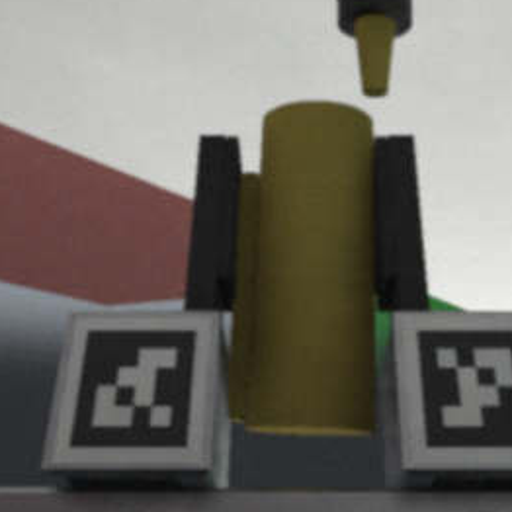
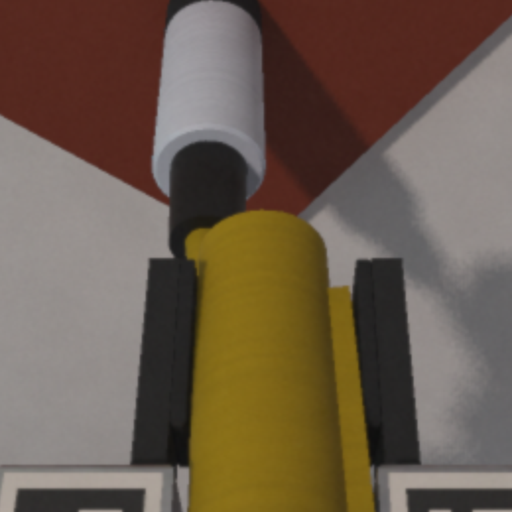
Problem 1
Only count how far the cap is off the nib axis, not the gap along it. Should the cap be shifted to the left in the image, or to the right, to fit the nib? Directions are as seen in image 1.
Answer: It should be shifted to the right.

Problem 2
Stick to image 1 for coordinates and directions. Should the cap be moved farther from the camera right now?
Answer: No

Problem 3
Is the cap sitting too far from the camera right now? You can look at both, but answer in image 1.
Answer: Yes
